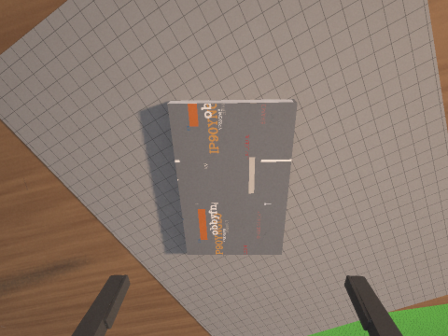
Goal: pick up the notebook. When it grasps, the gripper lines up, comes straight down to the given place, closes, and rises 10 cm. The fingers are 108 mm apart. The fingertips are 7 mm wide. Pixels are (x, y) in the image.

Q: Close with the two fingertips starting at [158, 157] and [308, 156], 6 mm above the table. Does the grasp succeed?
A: Yes.
